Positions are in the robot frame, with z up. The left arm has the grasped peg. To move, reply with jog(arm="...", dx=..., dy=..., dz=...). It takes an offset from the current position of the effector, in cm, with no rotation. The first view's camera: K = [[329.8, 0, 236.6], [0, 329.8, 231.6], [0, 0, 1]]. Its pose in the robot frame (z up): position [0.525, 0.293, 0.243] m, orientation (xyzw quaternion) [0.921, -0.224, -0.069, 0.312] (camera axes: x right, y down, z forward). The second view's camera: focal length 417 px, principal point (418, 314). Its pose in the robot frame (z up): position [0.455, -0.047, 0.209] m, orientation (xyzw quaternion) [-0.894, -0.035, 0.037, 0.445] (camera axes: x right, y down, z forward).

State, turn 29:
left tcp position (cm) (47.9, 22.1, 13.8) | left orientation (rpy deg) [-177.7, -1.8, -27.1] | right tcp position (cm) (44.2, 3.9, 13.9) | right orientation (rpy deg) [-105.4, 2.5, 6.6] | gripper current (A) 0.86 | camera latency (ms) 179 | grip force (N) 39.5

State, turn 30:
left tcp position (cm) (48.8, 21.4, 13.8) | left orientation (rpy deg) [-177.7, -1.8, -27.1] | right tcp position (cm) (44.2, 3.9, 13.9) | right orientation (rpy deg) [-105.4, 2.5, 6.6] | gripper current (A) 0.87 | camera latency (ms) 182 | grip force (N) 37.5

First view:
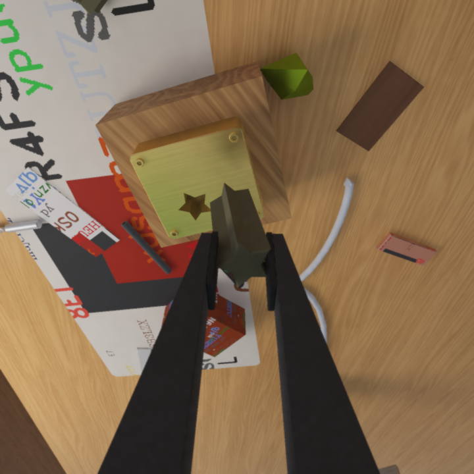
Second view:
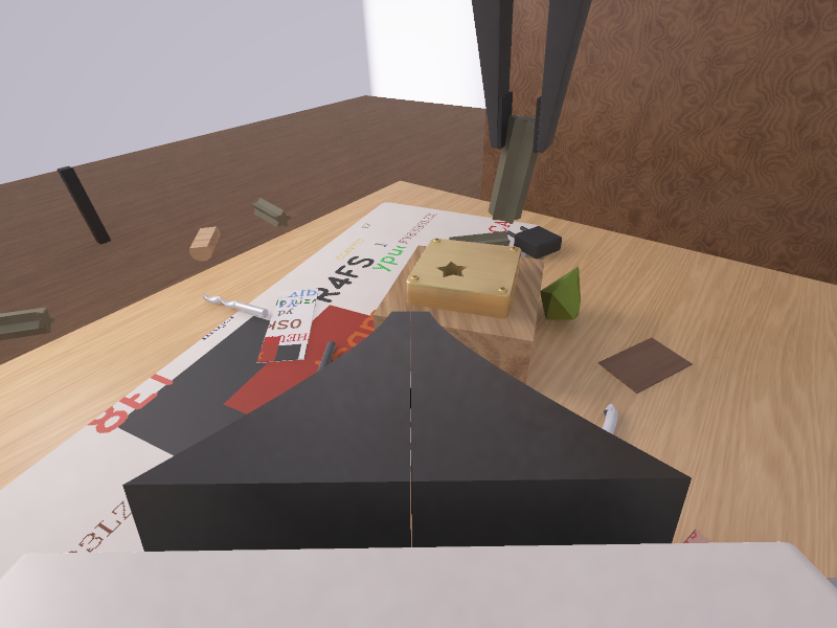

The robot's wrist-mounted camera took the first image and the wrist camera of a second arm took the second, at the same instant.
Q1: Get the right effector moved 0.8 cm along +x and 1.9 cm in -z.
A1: jog(arm="right", dx=0.8, dy=0.0, dz=-1.9)
